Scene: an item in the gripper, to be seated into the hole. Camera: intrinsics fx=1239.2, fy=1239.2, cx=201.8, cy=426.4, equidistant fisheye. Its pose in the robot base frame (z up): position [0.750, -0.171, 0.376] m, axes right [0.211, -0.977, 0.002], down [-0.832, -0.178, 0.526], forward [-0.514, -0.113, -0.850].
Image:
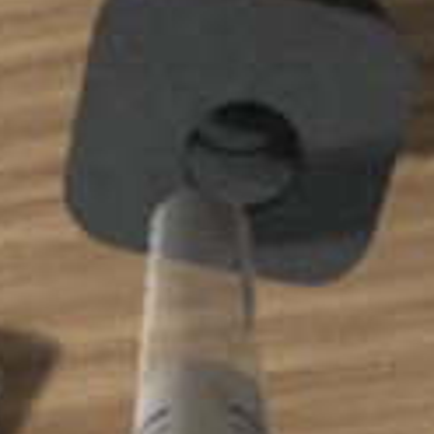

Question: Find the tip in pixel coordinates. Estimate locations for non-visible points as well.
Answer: (200, 229)

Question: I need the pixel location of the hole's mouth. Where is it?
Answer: (243, 157)

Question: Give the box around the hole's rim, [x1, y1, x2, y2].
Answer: [183, 100, 303, 212]

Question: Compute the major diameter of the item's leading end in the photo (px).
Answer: 87 px

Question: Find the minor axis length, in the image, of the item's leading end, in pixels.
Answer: 80 px

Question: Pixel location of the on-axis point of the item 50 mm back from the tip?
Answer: (201, 414)

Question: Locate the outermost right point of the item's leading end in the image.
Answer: (244, 227)

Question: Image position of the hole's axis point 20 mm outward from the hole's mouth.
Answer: (248, 209)

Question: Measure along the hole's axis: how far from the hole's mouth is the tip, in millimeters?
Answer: 6.0 mm

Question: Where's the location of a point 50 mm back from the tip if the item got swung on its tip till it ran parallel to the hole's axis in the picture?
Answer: (201, 414)

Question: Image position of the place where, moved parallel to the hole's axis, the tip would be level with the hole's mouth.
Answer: (200, 213)

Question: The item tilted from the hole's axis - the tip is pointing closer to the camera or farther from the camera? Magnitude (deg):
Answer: 0.0 deg

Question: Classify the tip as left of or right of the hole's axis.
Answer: Left

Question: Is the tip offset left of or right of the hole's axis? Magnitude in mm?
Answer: Left, 6.5 mm

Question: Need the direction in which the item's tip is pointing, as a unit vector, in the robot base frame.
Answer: [0.00, 0.00, -1.00]

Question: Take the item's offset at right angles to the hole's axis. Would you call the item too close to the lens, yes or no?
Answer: No

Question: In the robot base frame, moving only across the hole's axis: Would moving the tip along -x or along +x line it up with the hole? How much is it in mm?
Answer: +x, 9.6 mm

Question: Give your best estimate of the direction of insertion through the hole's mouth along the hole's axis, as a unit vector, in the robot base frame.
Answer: [0.00, 0.00, -1.00]

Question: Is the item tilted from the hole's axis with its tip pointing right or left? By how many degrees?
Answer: 0.0 deg

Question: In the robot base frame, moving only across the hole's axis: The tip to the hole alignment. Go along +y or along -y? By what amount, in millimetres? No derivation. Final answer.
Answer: -y, 4.1 mm
